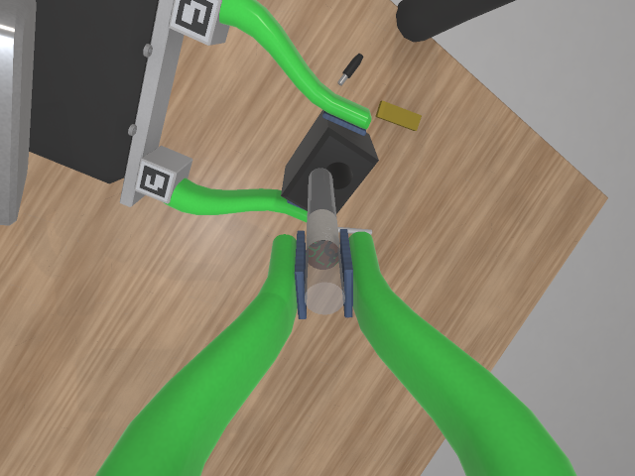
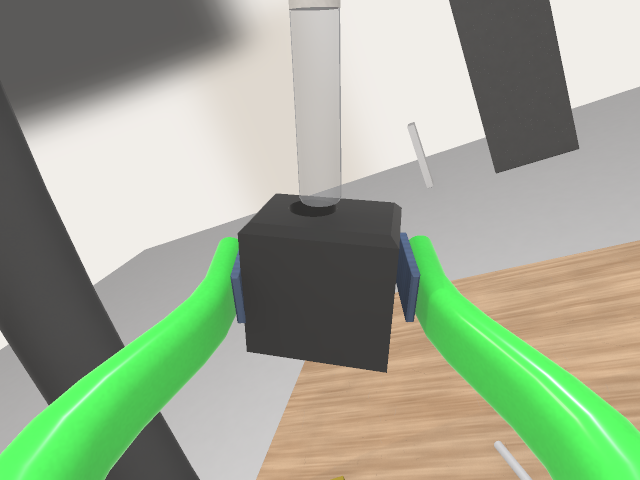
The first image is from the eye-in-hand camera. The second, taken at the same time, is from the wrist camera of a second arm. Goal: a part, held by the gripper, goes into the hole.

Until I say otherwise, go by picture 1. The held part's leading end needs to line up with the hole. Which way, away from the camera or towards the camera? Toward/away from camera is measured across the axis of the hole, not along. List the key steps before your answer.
Picture 1: leading end at (320, 178), hole at (337, 176)
Picture 2: leading end at (320, 199), hole at (312, 207)
Let g be the gap along the axis, d the offset away from picture 1's camera, and s the offset to the right in picture 1
s ≈ -7.2 mm
In picture 1 it looks 0.0 mm out along the axis: 0.4 g + 0.91 d + 0.05 s = 0.0
In picture 2 it looks 1.8 mm out along the axis: 0.94 g + 0.16 d + 0.31 s = 1.8
Solving: g = 4.6 mm, d = -1.6 mm
=> Away

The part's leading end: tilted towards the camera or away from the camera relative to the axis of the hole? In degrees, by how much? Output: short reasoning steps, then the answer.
If it were straight, the part would be seen about 24° from end-on
It's seen about 21° from end-on
Its rear end leans 24 - 21 = 3° towards the camera, so its leading end points away from the camera
=> 3° away

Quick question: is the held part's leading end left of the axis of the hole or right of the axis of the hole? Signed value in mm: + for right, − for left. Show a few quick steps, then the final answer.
Leading end at (320, 178), hole at (337, 176)
Gap along the axis ≈ 4.6 mm
Pushed straight in, it lands at (320, 173)
Its miss has a component of 17.4 px left
Scale that way ≈ 2.42 px/mm
Offset = 17.4 / 2.42 = 7.2 mm
=> -7.2

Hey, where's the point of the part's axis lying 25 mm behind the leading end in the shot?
(321, 204)

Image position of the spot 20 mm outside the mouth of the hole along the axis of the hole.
(340, 197)

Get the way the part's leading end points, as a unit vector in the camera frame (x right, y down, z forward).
[-0.01, -0.48, 0.88]

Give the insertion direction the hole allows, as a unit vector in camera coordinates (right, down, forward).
[-0.01, -0.52, 0.85]

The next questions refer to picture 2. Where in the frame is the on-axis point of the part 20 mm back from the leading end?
(317, 110)

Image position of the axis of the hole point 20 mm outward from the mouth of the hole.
(313, 126)

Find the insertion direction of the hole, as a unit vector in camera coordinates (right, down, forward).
[-0.01, 0.91, 0.41]

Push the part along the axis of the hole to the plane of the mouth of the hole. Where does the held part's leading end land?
(320, 218)

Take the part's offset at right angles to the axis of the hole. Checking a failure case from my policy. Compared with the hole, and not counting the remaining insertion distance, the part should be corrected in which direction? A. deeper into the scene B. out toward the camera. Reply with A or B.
A

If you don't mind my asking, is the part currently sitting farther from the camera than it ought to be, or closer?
closer

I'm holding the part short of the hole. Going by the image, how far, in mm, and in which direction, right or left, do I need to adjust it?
1.8 mm, left

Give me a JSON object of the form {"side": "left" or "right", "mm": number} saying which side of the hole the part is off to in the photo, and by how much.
{"side": "right", "mm": 1.8}
